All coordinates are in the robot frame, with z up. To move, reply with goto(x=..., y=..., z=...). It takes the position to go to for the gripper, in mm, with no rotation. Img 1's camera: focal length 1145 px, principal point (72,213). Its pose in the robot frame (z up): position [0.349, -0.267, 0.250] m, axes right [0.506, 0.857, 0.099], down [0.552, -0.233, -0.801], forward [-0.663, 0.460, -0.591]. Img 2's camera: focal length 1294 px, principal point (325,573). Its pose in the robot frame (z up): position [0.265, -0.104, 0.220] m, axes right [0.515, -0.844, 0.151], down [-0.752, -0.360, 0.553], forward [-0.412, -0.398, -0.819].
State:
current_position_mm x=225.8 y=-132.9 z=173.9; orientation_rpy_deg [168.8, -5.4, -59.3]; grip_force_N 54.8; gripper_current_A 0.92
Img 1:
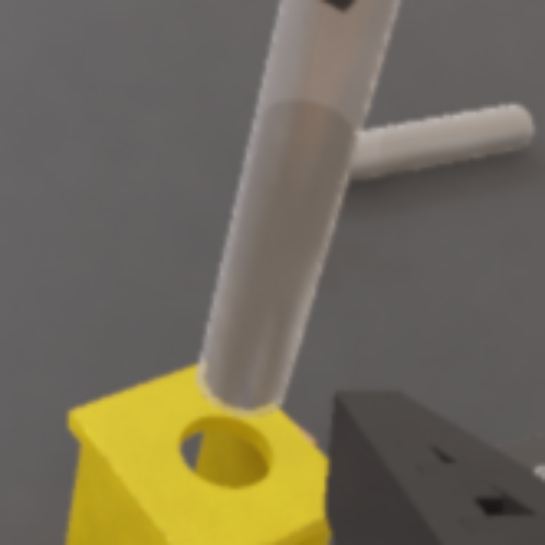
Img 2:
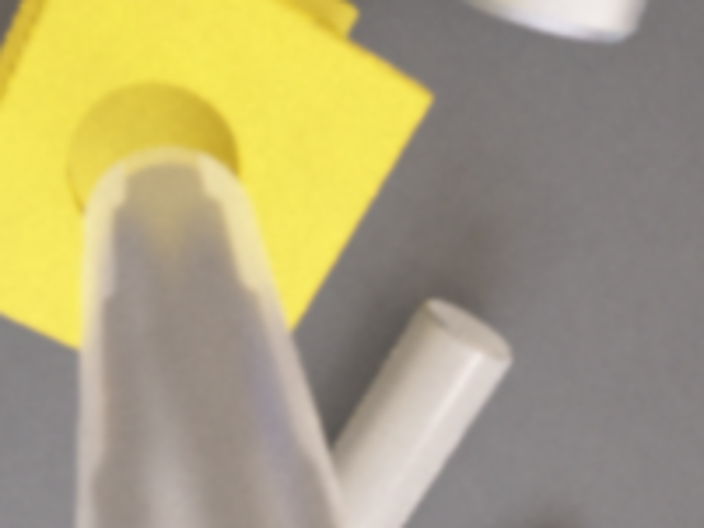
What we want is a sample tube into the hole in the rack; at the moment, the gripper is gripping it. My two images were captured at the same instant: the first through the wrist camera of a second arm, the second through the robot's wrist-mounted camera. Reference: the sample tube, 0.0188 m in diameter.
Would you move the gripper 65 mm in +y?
goto(x=225.8, y=-67.9, z=173.9)
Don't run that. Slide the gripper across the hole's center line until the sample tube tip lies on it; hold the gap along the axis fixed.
goto(x=225.9, y=-132.1, z=173.9)
